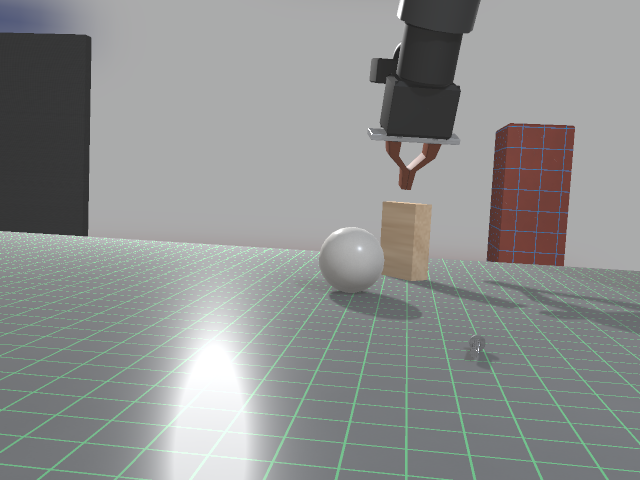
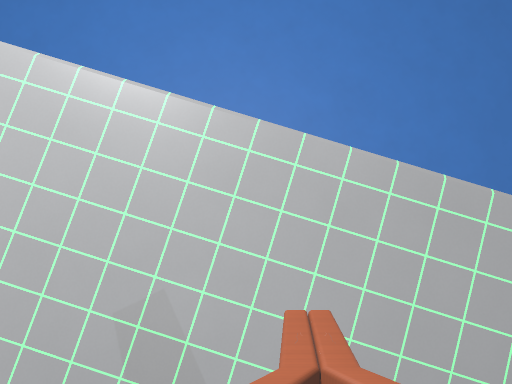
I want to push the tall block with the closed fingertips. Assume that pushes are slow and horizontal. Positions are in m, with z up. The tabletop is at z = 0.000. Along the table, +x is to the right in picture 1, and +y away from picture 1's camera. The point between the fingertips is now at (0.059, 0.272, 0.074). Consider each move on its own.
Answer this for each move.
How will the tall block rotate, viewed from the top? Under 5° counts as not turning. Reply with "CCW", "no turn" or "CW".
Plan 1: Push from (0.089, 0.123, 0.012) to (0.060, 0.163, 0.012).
no turn
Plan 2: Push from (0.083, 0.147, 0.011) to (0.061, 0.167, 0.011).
no turn
